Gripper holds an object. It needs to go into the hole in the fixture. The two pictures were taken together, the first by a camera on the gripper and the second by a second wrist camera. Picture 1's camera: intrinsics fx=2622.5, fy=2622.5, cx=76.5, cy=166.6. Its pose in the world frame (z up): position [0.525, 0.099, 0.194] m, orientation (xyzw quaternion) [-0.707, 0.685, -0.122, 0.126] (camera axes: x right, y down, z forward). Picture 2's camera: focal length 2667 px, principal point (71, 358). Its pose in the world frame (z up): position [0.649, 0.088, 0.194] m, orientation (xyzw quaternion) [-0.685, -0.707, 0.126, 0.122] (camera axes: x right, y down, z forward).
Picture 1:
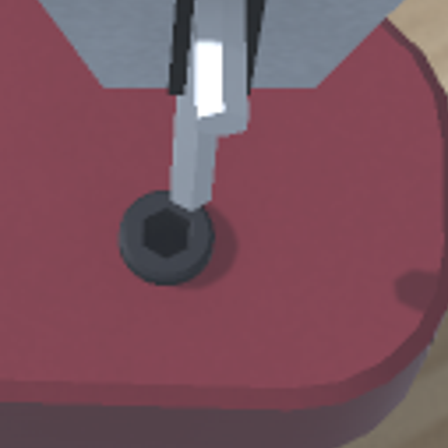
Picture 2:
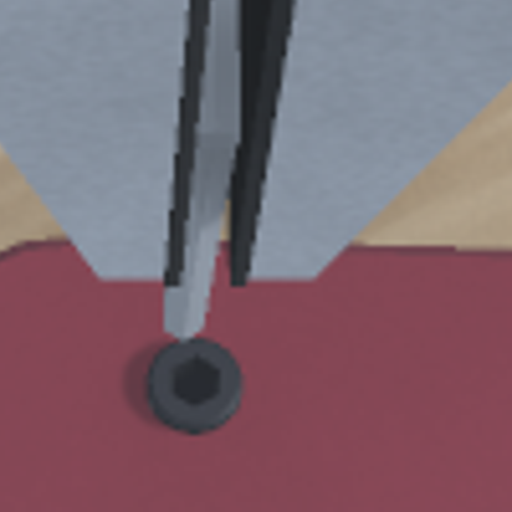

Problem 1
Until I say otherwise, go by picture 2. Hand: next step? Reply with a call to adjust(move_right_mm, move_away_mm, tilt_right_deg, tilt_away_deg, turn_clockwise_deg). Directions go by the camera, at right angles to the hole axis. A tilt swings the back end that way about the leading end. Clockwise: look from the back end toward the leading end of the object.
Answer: adjust(1.3, -0.4, -1, 4, 2)
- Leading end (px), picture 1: (190, 191)
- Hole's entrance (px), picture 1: (166, 233)
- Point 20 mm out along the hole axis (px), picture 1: (177, 132)
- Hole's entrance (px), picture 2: (194, 380)
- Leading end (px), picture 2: (182, 319)
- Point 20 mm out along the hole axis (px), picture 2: (208, 274)
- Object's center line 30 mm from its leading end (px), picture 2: (206, 167)
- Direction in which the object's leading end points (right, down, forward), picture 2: [0.00, 0.27, 0.96]
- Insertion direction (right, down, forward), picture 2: [0.00, 0.34, 0.94]
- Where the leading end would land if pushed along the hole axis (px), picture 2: (176, 372)
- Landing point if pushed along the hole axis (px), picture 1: (184, 240)
